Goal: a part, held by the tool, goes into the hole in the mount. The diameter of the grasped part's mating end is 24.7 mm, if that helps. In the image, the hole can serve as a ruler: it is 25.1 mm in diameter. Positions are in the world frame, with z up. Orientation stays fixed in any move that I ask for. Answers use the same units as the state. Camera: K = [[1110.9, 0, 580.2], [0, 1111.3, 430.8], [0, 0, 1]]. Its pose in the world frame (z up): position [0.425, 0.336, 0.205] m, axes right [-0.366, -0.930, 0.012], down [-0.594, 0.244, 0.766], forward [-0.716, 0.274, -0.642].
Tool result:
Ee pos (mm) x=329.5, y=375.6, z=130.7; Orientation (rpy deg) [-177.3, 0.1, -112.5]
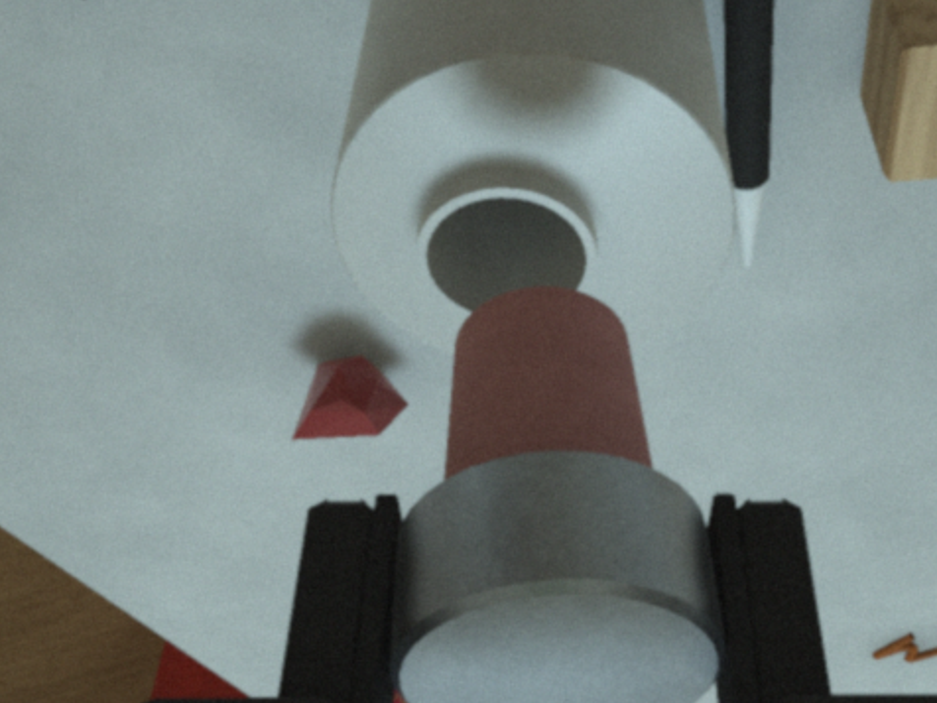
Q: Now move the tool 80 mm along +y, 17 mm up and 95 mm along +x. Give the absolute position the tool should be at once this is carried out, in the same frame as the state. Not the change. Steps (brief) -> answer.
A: Now at x=329.5, y=375.6, z=130.7
Move by x=95.0, y=80.0, z=17.0
x: 329.5 + 95.0 = 424.5
y: 375.6 + 80.0 = 455.6
z: 130.7 + 17.0 = 147.7
Answer: x=424.5, y=455.6, z=147.7
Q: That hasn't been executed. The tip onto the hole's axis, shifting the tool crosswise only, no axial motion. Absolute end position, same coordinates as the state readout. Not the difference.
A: x=320.2, y=385.9, z=130.7
